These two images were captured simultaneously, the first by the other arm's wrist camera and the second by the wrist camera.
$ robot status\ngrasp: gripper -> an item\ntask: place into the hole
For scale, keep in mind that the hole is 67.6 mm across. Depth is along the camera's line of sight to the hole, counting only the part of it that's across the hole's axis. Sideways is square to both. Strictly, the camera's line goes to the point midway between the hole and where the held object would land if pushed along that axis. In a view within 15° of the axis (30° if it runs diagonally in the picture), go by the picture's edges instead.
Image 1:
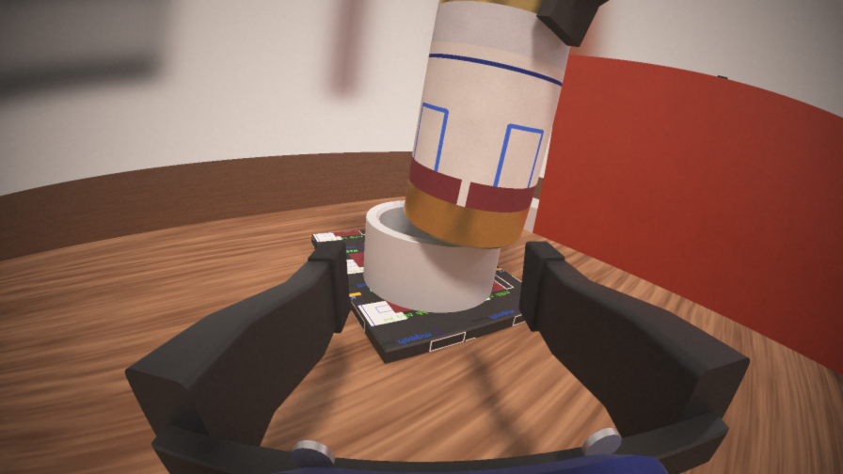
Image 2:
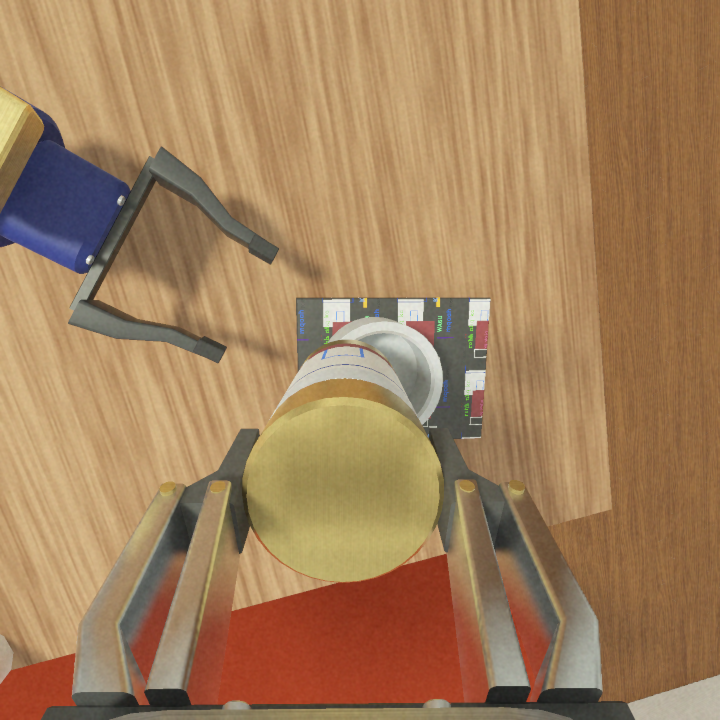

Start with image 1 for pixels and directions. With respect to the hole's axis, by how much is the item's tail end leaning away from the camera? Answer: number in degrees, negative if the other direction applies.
-5.3
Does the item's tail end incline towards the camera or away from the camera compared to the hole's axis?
towards
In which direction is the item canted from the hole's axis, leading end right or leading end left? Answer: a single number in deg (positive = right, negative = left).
-3.9
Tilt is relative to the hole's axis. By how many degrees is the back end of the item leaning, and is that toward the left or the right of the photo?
3.9°, toward the right.
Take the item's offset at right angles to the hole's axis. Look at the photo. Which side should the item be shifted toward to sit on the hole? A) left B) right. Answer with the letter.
A
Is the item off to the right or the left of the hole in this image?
The right
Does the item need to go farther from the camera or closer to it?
Farther from the camera, by 20.0 mm.
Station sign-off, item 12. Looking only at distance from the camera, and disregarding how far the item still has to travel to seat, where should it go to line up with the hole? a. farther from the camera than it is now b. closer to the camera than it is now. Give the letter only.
a
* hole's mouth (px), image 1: [435, 219]
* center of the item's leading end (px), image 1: [462, 221]
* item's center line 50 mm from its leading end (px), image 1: [483, 130]
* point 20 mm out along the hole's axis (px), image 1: [439, 186]
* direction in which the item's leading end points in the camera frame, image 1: [-0.16, 0.88, 0.44]
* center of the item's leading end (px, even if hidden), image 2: [347, 388]
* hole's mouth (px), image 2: [383, 383]
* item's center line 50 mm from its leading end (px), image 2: [346, 413]
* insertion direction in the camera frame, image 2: [-0.12, -0.19, 0.97]
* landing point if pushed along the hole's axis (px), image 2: [345, 385]
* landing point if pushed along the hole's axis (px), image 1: [460, 233]
